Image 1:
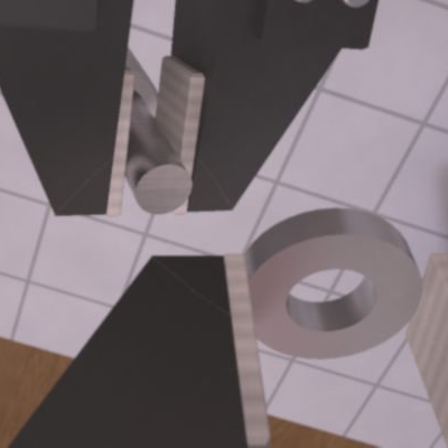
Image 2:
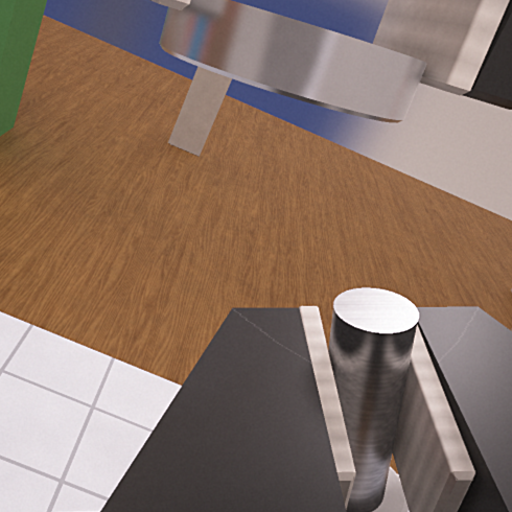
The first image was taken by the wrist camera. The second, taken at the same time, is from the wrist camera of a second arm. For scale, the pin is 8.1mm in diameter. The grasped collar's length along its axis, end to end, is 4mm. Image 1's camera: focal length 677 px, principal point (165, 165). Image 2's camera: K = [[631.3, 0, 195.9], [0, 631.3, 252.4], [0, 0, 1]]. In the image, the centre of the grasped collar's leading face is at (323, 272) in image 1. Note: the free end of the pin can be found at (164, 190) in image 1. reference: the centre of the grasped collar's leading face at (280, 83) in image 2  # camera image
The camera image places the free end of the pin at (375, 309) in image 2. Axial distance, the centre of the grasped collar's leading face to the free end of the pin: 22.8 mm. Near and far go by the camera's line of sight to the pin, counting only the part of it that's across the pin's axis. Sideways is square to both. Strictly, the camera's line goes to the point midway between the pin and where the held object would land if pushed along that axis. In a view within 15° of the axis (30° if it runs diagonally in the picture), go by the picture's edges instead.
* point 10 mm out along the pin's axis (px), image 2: (389, 216)
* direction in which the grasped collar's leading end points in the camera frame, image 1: [0.00, -0.59, 0.81]
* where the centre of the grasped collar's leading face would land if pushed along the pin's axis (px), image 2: (265, 330)
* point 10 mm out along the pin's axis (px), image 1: (187, 233)
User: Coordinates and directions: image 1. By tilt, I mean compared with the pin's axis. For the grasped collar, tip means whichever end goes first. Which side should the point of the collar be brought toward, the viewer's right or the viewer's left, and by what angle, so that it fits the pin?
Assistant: The viewer's left, 16.5°
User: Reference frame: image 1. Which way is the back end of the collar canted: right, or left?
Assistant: It's canted left.
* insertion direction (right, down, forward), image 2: [0.00, 0.89, 0.46]
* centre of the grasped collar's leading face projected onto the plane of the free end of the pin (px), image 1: (243, 167)
